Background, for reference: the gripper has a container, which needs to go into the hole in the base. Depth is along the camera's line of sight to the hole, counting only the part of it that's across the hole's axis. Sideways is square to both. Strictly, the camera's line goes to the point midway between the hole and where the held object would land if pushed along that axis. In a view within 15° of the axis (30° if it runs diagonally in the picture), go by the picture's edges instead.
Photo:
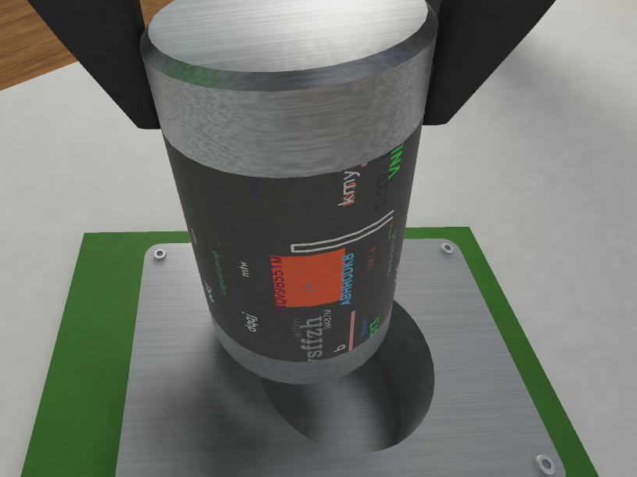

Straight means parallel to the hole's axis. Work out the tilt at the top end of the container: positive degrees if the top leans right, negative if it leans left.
-9.8°
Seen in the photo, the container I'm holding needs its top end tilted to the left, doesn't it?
No
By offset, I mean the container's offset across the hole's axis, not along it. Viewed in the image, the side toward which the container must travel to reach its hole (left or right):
Right
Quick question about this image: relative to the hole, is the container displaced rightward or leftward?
It's displaced leftward.
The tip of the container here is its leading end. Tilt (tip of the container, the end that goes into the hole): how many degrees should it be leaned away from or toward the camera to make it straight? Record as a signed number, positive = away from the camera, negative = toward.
1.5°
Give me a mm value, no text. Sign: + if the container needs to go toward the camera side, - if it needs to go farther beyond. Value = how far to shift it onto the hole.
3.6
